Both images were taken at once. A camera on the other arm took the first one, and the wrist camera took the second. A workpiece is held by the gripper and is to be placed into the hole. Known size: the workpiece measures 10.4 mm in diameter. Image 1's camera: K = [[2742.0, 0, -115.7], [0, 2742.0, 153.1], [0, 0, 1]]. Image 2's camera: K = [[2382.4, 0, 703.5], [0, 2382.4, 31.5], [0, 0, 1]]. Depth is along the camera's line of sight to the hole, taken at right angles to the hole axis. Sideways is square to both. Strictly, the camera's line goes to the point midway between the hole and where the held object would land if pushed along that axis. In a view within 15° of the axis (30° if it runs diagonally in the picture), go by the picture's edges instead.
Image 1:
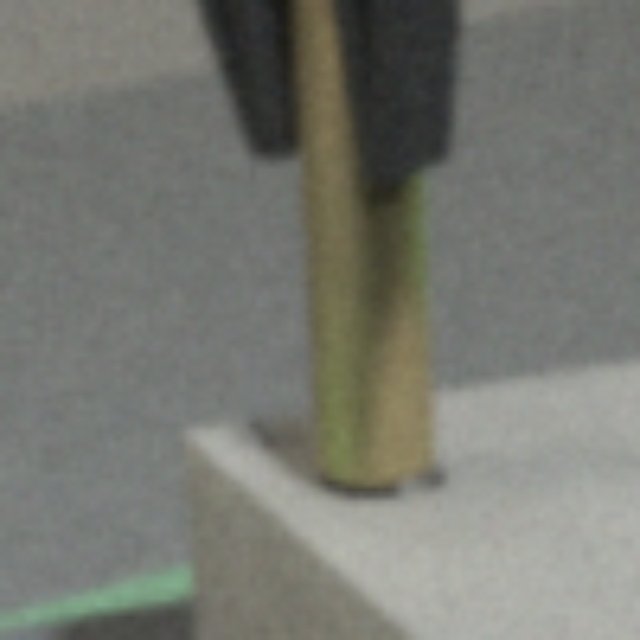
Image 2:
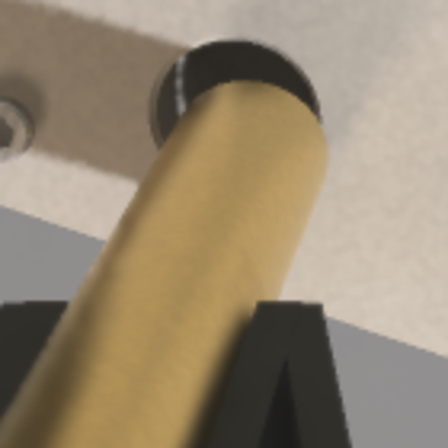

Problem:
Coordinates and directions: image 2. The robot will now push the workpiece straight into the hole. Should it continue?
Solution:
No. Move the workpiece 2 mm left and 1 mm to the near side. Then slide it straight in.
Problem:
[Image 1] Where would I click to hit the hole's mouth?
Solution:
x=381, y=477
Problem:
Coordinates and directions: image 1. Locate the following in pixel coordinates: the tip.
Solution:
x=375, y=467
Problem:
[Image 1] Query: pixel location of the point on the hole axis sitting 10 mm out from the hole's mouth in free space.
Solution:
x=376, y=367
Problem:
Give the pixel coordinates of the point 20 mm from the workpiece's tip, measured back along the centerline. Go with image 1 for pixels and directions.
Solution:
x=365, y=243
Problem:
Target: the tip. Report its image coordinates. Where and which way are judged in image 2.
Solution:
x=251, y=152
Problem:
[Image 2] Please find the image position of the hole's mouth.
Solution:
x=234, y=117
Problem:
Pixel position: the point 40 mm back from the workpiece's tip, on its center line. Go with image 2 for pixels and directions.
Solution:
x=115, y=430
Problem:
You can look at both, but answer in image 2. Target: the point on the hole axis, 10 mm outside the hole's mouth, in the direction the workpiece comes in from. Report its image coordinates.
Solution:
x=204, y=170
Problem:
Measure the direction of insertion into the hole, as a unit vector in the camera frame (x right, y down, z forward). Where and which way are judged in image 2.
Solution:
[0.00, -0.30, 0.95]
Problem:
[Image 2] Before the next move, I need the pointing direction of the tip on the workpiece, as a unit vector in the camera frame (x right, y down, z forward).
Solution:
[-0.01, -0.30, 0.95]
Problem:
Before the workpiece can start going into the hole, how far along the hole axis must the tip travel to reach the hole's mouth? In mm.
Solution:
2 mm
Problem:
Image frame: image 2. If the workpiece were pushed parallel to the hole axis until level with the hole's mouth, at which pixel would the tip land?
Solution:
x=256, y=142
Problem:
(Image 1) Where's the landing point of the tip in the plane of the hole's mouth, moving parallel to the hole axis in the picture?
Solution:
x=376, y=486
